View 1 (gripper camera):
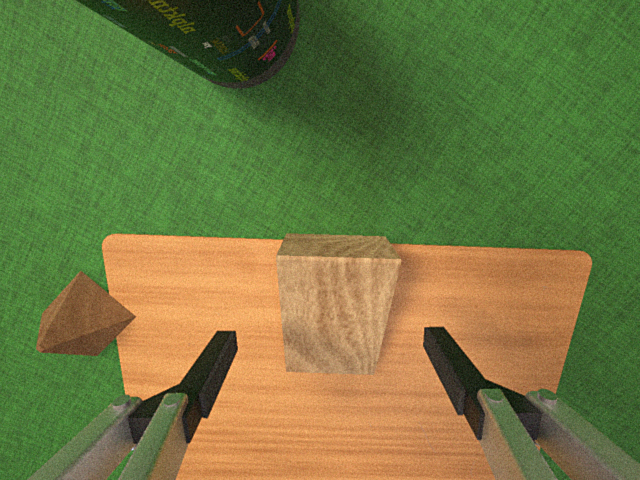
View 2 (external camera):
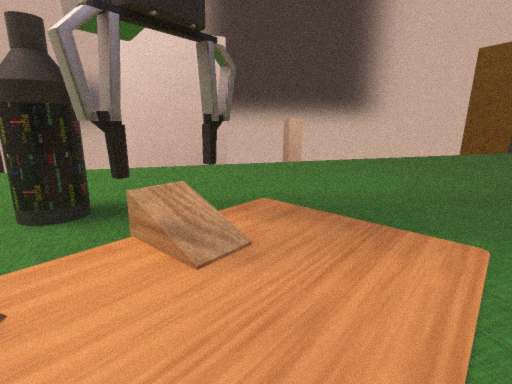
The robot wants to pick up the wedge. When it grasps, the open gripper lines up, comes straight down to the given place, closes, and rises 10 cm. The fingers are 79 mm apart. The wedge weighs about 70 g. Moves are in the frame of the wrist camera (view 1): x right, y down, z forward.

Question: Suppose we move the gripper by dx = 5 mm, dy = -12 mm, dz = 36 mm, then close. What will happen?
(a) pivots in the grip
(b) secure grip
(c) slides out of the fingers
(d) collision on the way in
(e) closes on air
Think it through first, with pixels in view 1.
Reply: Open fingertips: [263, 296] and [410, 293]
Their height above the table: 21 mm
Way in: clear.
The fingers overlap it by 11 mm from their tips.
Width at the pads: 57 mm
Once gripped, the pads press on it head-on.
Weight: about 70 g
Center of mass: [334, 297], 5 mm horizontally from the middle of where it's gripped
The pads can hold that.
Answer: b

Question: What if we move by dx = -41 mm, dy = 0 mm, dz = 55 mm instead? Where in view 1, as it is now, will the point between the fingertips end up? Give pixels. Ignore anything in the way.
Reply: [258, 309]

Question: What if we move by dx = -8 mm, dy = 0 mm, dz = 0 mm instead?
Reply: [311, 338]

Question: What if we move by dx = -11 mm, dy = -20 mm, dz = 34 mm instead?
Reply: [306, 280]

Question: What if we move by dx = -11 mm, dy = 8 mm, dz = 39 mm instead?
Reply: [308, 331]
